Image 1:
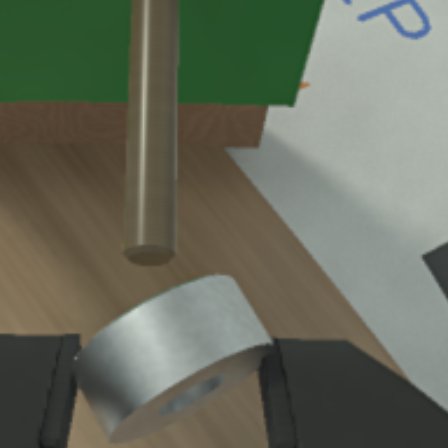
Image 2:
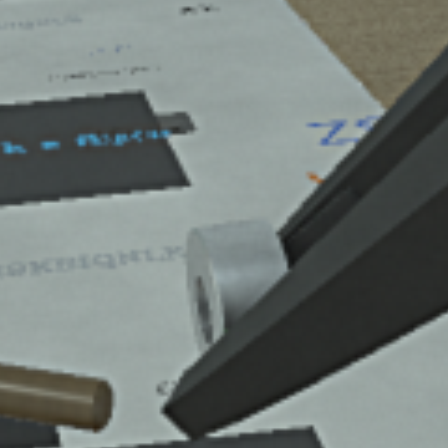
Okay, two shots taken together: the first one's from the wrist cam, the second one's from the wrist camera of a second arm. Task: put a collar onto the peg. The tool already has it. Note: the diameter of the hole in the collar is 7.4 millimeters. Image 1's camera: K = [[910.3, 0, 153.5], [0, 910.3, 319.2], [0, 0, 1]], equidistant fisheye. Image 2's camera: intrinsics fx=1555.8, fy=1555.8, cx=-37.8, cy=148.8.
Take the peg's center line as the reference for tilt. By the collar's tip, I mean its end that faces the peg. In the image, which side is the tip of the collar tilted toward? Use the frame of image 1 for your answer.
Left

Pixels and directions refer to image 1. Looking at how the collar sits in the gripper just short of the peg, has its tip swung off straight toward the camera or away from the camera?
Its tip has swung 2° away from the camera.

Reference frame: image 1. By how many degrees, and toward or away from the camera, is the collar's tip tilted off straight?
2 degrees, away from the camera.

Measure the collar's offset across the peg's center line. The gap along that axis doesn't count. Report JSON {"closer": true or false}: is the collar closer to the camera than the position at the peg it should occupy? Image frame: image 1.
{"closer": true}

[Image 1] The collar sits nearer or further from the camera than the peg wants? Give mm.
Nearer, 13.2 mm.
